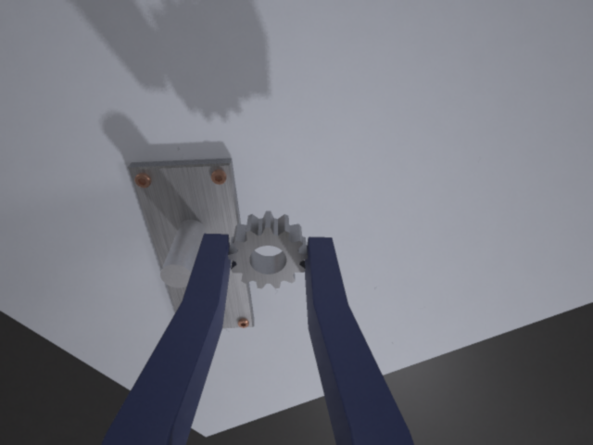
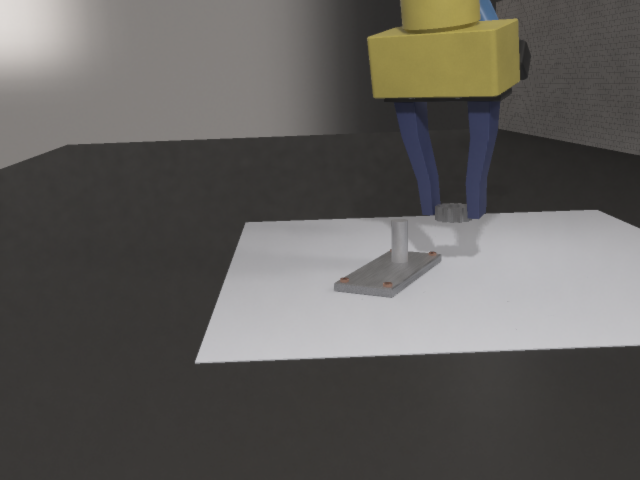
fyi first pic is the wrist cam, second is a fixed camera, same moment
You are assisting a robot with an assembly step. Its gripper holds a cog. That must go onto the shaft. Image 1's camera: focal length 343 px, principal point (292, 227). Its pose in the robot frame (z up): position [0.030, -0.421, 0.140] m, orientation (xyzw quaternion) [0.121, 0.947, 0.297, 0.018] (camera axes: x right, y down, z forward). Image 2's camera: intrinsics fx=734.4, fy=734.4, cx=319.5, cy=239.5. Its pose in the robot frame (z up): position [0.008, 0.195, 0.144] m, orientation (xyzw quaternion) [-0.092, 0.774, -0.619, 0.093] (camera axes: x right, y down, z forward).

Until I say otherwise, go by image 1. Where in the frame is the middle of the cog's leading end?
(268, 242)
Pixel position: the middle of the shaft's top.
(176, 276)
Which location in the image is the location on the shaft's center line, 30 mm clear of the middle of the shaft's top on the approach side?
(154, 340)
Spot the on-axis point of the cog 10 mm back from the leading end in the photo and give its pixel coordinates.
(268, 260)
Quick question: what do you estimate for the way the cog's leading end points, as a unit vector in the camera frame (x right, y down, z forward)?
[-0.04, -0.57, 0.82]
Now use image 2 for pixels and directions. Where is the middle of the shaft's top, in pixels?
(399, 220)
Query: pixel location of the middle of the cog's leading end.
(453, 219)
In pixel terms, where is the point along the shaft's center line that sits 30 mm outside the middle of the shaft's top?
(399, 180)
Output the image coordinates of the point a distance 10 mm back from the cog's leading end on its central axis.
(454, 206)
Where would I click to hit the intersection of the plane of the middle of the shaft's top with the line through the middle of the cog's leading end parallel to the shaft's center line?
(453, 219)
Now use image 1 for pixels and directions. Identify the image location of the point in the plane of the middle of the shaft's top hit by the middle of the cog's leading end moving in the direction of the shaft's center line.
(268, 242)
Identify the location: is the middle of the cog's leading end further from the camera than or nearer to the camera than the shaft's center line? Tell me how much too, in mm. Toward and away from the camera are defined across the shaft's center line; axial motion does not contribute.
25 mm nearer
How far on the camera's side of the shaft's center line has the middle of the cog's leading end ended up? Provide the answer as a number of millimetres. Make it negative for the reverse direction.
25
